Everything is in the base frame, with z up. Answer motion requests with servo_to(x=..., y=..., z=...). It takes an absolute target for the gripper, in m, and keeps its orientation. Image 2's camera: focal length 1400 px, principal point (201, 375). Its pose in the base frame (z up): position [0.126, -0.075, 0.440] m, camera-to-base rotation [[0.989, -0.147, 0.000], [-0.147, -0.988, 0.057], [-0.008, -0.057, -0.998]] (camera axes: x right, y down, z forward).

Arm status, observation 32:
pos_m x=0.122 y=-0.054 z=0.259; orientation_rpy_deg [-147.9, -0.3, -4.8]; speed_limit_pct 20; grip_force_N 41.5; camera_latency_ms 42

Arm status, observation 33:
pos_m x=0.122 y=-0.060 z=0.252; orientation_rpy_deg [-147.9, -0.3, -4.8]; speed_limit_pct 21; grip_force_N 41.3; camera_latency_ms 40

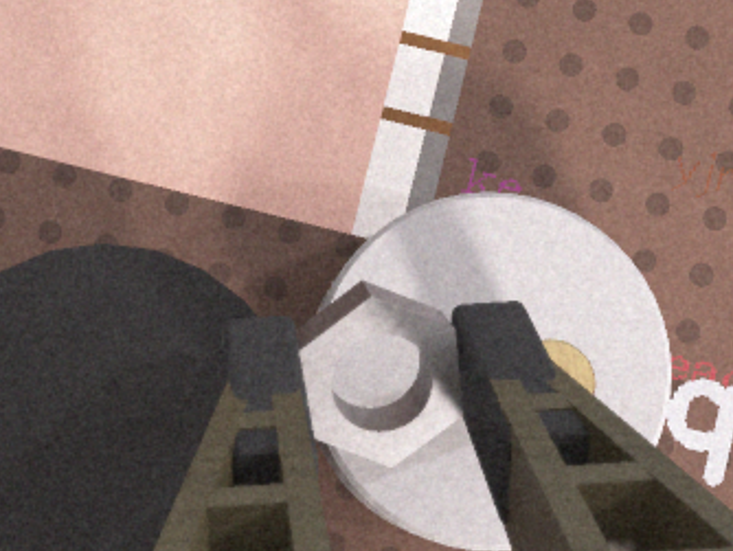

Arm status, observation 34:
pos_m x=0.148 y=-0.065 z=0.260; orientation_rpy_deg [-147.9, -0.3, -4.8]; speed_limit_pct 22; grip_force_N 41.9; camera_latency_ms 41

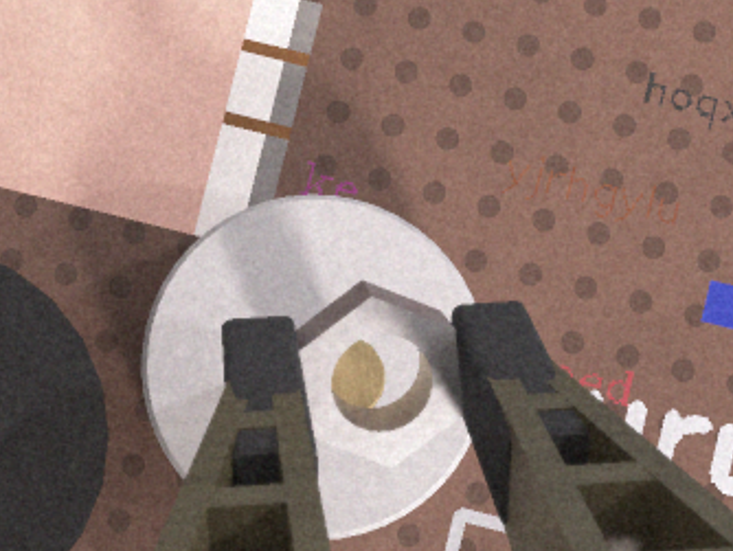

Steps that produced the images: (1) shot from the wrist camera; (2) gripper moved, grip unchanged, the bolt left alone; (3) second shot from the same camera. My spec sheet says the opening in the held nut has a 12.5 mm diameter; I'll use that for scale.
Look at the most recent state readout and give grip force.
41.9 N
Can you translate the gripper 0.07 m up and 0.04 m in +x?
servo_to(x=0.188, y=-0.065, z=0.330)
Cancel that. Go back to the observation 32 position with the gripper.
servo_to(x=0.122, y=-0.054, z=0.259)
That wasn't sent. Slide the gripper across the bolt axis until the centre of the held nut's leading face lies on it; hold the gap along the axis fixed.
servo_to(x=0.145, y=-0.066, z=0.260)
